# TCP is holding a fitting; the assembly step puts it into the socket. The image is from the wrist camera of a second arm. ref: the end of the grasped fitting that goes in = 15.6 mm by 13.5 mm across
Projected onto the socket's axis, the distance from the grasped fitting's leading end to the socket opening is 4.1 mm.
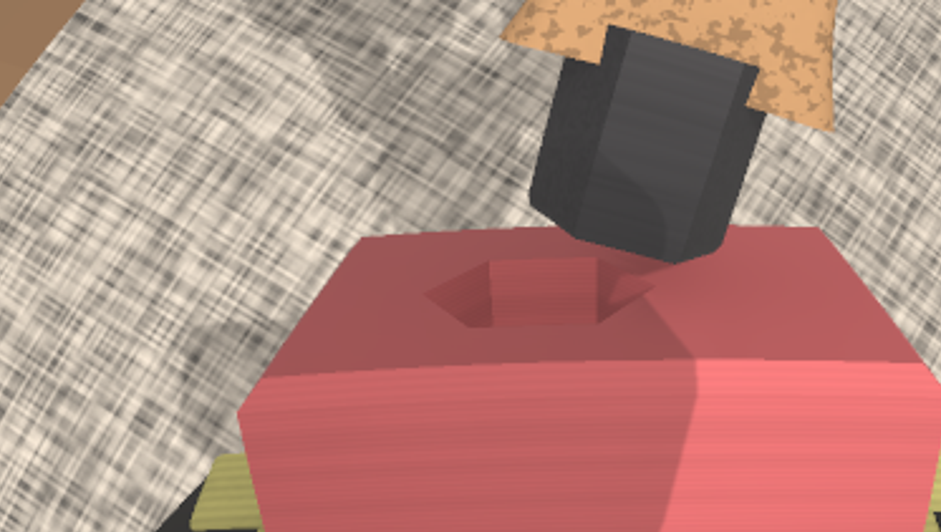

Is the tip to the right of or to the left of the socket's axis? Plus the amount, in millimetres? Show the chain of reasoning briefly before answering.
Tip at (623, 228), socket at (538, 288)
Gap along the axis ≈ 4.1 mm
Pushed straight in, it lands at (623, 276)
Its miss has a component of 85.4 px right
Scale that way ≈ 12.85 px/mm
Offset = 85.4 / 12.85 = 6.6 mm
So: Right, 6.6 mm

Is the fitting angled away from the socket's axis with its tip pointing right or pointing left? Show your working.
Tip at (623, 228)
10 mm back along its center line: (659, 108)
If it were straight, that would be at (622, 103)
The difference has a component of 37.0 px right
At about 13.52 px/mm, that's 37.0 / 13.52 = 2.7 mm
Its rear end leans asin(2.7 / 10) = 16° that way, so its tip points left
So: Left

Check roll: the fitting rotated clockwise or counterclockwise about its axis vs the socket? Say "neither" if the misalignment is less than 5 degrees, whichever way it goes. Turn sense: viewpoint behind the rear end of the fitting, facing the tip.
neither

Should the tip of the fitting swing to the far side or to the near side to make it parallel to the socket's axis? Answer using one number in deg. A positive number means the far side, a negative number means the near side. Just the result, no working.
0

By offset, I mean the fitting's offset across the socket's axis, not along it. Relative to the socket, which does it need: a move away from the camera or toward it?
toward

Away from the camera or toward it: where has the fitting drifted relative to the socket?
Away from it

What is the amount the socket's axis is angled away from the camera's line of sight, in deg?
71 degrees

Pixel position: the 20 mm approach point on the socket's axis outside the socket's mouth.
(528, 30)

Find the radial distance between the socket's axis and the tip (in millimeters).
7.1 mm
